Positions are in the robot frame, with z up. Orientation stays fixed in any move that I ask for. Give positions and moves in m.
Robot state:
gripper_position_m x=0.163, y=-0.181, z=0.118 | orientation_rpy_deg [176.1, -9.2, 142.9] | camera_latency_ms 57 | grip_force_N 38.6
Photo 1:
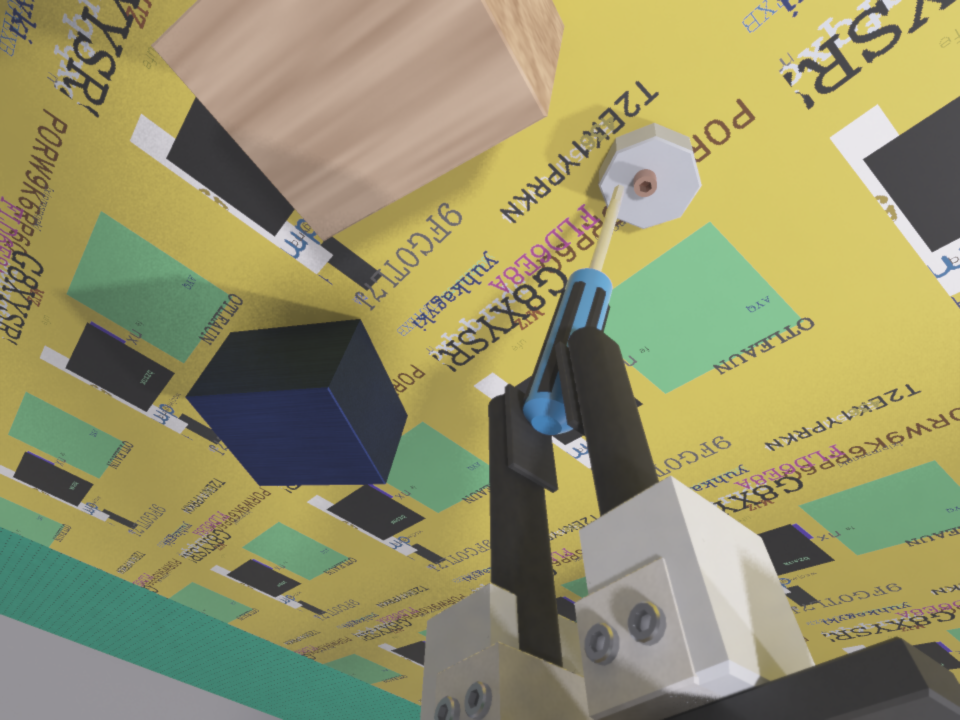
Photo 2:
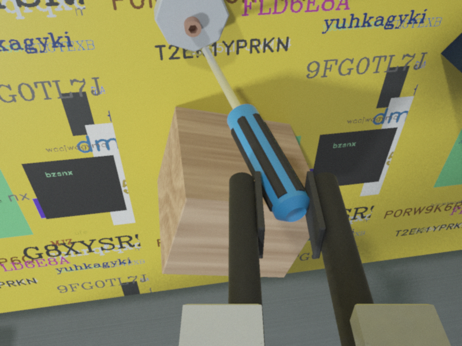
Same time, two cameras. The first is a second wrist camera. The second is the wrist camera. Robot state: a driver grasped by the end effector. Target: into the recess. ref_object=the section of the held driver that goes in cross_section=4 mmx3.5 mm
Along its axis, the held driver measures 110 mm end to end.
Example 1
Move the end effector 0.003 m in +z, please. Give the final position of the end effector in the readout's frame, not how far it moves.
x=0.163, y=-0.181, z=0.121
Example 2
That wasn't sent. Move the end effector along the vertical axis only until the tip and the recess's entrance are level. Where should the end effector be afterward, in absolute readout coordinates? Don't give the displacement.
x=0.163, y=-0.181, z=0.112
